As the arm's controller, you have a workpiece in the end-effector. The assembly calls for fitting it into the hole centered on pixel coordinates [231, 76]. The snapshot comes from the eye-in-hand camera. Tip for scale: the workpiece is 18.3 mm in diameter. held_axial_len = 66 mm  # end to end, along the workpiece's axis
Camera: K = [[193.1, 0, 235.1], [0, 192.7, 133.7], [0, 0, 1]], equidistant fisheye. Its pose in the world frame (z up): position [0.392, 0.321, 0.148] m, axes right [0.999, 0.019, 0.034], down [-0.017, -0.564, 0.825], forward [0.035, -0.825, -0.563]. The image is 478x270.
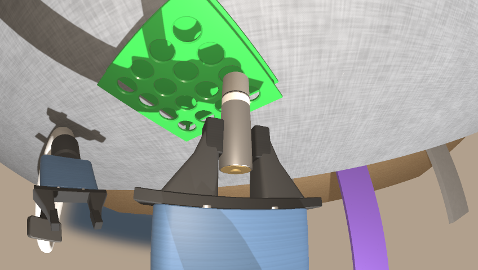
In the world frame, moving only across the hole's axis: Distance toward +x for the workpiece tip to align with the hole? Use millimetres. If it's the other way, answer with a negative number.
-2.6
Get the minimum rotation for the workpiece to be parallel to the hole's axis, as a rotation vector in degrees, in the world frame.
[-7, 2, 0]
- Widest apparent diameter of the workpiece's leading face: 26 px
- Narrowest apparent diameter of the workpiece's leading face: 17 px
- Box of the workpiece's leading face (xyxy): [222, 71, 248, 88]
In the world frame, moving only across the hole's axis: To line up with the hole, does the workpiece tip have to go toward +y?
No
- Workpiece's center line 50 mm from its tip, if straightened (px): (238,139)
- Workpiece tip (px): (235,80)
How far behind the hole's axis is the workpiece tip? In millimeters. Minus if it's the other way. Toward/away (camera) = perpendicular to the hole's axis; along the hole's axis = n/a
-8.9
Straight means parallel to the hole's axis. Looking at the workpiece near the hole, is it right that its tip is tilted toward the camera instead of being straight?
Yes
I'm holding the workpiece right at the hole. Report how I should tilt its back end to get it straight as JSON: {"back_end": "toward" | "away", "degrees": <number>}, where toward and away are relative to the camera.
{"back_end": "toward", "degrees": 7}
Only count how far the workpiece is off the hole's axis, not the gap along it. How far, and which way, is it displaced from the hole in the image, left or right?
3.0 mm right
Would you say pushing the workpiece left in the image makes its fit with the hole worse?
No
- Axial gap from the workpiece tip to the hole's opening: 16.0 mm
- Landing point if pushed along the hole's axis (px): (234,67)
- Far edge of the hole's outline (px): (232,85)
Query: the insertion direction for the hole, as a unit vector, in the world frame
[0.00, 0.00, -1.00]
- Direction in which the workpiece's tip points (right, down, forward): [0.00, -0.89, 0.45]
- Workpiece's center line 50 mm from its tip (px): (235,145)
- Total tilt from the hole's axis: 8°
